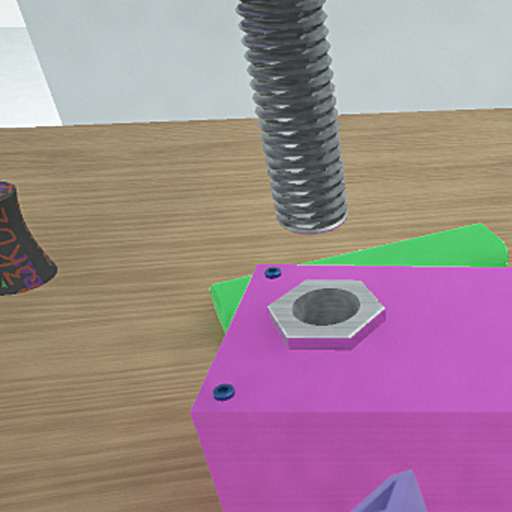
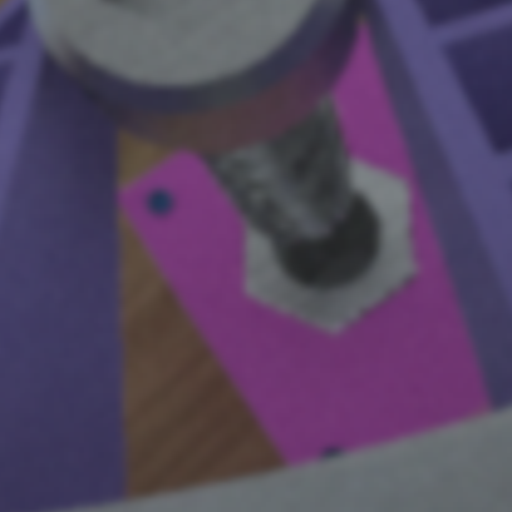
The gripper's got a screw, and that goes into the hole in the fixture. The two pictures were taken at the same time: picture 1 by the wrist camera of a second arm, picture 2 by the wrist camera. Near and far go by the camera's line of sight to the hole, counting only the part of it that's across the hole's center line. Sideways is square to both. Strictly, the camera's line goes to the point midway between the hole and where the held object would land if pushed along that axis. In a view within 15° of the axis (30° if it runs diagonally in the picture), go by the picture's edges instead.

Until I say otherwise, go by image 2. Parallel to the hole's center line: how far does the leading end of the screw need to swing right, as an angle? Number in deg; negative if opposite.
+1

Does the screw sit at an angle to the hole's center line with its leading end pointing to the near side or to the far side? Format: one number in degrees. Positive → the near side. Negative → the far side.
-4

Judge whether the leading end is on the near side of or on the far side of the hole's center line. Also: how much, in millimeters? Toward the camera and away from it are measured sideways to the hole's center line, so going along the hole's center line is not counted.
Far side, 1 mm

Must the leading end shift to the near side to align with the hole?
Yes
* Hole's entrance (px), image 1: (326, 306)
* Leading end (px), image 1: (313, 217)
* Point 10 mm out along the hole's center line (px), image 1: (321, 270)
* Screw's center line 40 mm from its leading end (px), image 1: (283, 22)
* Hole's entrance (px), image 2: (326, 236)
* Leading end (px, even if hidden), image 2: (294, 185)
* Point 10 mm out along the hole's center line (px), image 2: (317, 218)
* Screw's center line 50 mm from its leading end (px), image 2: (234, 56)
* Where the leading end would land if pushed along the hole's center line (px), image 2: (317, 230)
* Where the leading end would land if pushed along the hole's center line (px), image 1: (325, 302)

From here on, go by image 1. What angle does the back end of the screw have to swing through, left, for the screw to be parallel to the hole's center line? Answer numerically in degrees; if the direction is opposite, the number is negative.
-1
